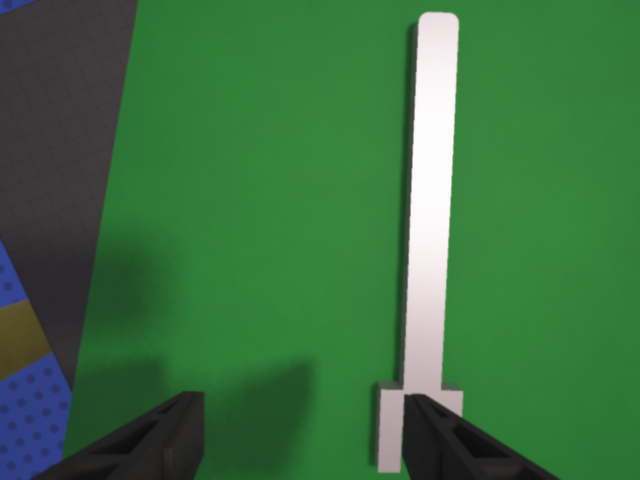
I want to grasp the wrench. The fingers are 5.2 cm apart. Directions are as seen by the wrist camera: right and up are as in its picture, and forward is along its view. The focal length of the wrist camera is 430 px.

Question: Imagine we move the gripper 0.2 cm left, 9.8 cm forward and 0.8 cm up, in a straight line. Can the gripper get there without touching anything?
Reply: No.

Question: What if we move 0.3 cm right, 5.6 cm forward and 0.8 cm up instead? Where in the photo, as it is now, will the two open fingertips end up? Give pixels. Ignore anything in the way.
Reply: [251, 342] and [383, 344]
